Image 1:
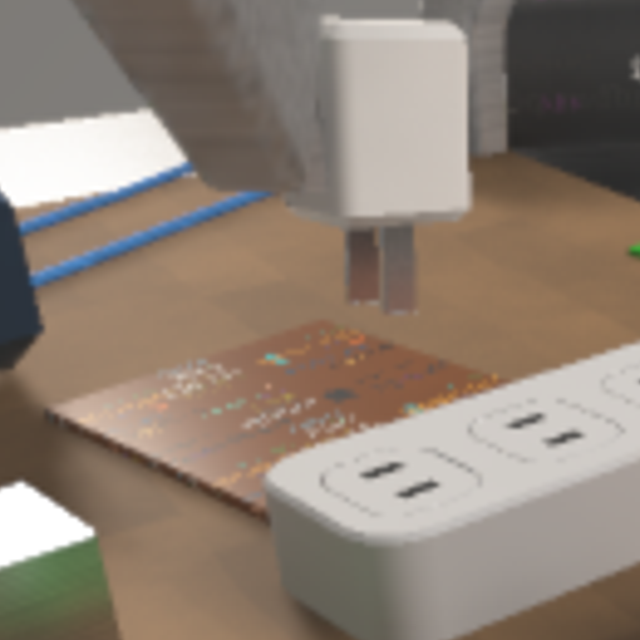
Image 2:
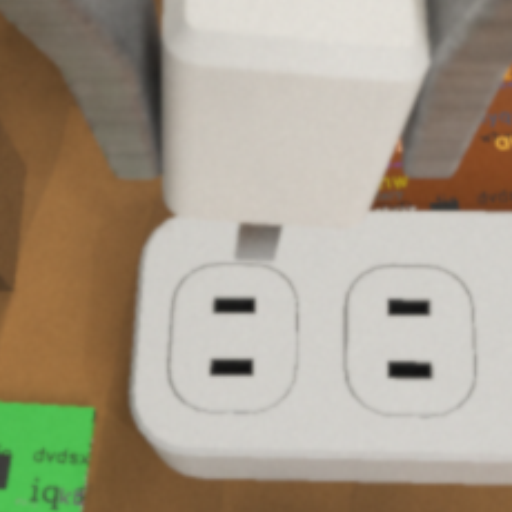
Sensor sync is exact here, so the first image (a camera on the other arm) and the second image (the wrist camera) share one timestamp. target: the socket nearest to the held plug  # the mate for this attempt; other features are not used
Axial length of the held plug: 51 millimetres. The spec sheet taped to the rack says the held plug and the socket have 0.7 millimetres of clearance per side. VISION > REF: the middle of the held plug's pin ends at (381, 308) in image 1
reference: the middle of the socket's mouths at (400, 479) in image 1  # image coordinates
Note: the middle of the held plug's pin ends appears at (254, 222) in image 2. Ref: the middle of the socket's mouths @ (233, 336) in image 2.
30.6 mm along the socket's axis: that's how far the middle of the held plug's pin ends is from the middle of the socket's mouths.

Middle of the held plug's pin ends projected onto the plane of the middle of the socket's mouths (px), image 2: (263, 298)
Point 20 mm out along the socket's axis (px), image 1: (385, 380)
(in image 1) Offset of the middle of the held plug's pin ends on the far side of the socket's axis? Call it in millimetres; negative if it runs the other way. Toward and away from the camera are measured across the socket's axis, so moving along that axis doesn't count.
9.6
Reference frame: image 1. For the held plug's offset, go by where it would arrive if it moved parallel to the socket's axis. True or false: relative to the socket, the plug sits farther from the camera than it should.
True
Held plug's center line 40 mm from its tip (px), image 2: (287, 42)
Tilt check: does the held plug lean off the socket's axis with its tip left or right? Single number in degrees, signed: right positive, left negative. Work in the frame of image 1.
-6.0
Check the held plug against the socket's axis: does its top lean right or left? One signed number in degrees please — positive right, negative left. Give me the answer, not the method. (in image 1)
6.0
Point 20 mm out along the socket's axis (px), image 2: (223, 294)
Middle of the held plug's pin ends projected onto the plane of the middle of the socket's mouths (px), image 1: (403, 459)
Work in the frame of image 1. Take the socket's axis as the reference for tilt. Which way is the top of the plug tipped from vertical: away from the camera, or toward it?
away
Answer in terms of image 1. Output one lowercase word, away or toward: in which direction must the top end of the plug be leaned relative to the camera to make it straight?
toward
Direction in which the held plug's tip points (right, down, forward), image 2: [-0.11, 0.34, 0.93]
